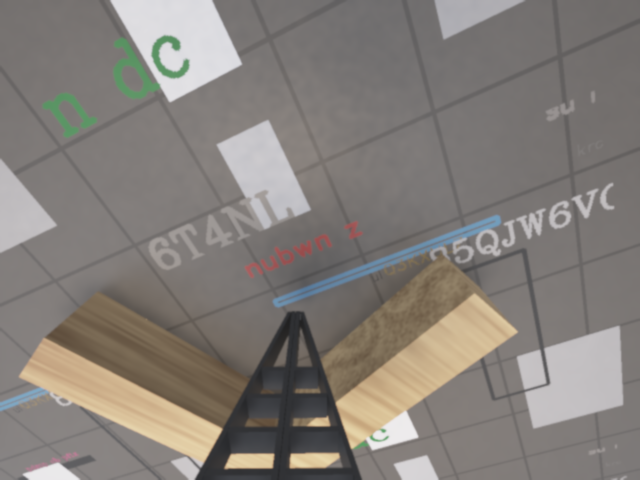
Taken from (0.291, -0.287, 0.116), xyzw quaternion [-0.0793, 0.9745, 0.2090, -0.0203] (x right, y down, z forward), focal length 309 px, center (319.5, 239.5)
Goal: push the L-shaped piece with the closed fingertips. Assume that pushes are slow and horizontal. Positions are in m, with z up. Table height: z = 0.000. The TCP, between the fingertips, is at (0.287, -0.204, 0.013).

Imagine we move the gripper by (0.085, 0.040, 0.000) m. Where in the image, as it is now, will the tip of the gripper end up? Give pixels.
(93, 367)

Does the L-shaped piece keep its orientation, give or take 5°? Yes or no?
No

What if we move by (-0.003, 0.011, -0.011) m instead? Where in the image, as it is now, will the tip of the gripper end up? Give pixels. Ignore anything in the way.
(302, 323)

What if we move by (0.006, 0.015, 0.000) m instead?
(276, 344)

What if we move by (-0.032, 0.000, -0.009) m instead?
(369, 315)

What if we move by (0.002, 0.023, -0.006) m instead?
(286, 349)

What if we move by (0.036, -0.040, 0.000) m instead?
(208, 214)
